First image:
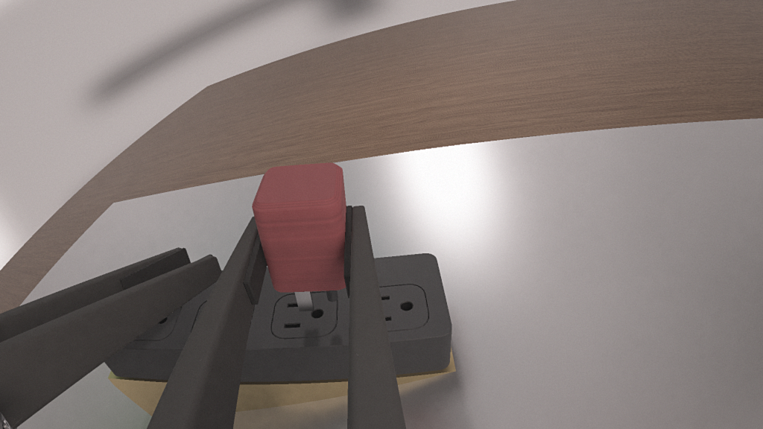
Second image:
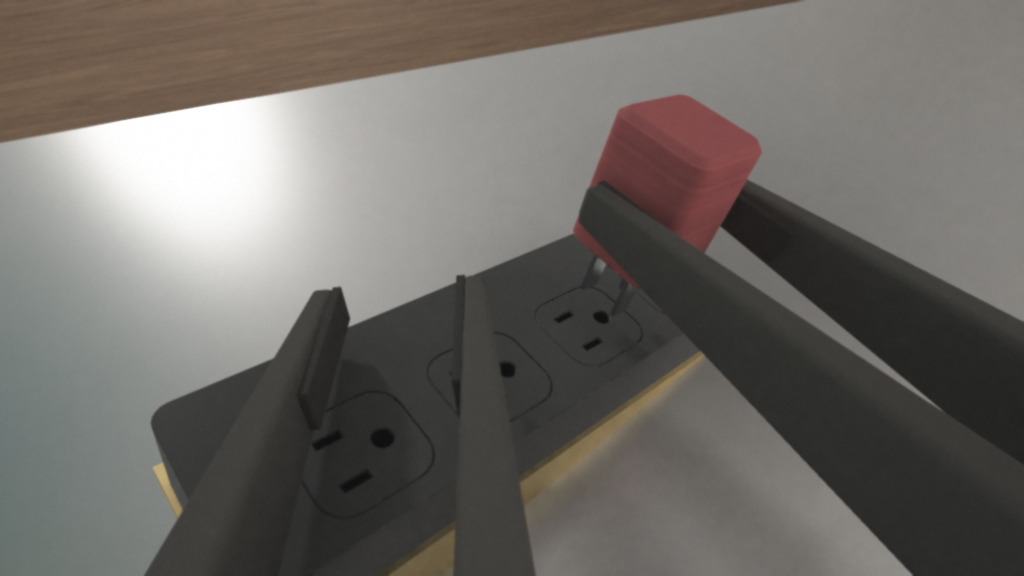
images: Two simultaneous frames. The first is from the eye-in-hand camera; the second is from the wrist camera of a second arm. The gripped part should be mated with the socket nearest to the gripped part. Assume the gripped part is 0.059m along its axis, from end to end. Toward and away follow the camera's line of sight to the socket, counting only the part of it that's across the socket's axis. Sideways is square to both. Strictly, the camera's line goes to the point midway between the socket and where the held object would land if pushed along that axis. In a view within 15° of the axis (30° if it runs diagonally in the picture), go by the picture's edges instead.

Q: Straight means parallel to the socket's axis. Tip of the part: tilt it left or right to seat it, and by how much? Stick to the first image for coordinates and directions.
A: Right by 2°
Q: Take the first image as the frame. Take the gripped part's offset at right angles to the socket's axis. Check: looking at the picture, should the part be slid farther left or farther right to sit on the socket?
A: Farther left
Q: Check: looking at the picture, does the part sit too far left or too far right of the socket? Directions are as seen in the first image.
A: Too far right
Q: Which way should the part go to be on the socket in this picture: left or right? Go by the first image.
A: left
